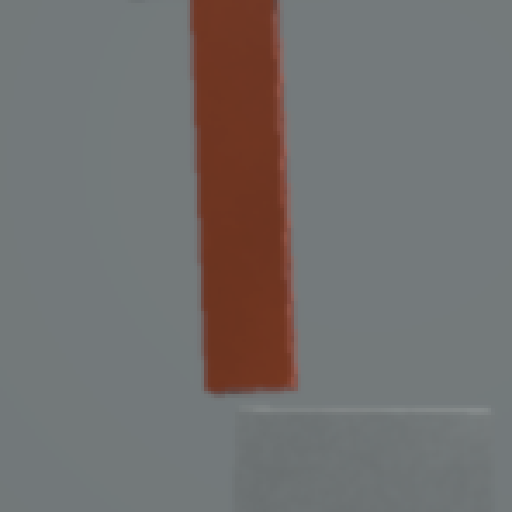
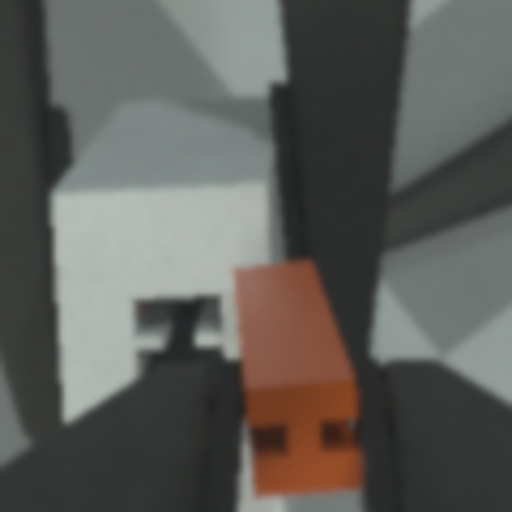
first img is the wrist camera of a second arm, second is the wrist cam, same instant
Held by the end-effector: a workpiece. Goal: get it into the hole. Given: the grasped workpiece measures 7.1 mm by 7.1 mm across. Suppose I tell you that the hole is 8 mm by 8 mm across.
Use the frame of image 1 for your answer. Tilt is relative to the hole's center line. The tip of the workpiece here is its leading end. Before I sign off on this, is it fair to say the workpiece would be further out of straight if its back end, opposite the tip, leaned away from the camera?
No

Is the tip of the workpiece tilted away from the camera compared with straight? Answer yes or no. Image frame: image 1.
yes

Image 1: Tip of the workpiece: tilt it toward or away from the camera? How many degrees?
Toward, 3°

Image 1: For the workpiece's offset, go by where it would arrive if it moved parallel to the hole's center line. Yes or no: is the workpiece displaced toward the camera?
Yes

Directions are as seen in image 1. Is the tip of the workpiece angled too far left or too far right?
Too far right

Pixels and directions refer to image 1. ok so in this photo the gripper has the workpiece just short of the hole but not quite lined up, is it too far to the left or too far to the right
too far to the left

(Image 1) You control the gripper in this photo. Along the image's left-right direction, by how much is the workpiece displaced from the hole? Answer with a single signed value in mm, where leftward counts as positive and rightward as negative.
+9.2 mm
